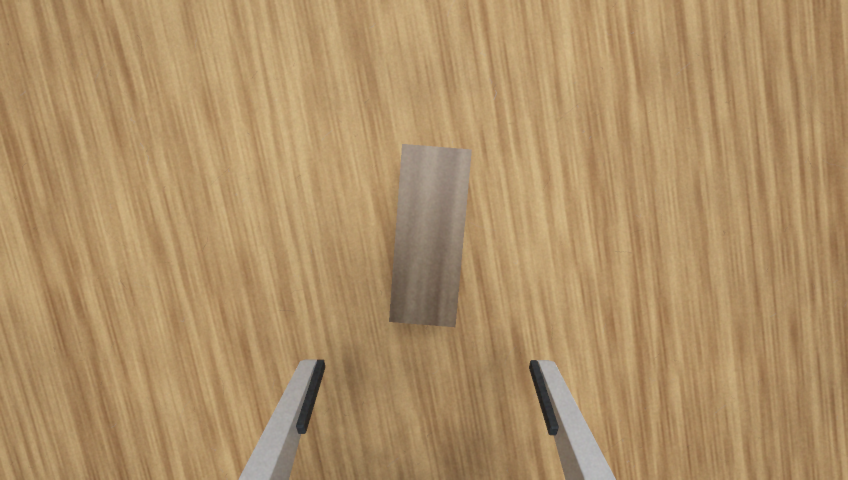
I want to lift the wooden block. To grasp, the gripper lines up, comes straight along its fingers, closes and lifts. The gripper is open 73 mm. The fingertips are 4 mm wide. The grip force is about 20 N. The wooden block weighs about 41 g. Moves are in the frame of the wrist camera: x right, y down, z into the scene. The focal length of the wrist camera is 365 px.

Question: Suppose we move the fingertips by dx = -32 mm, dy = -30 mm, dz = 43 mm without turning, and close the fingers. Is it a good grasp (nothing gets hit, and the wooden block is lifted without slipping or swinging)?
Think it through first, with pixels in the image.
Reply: Open fingertips: (282, 268) and (436, 268)
Their height above the table: 7 mm
Way in: a finger hits the wooden block at (442, 319).
Answer: No.
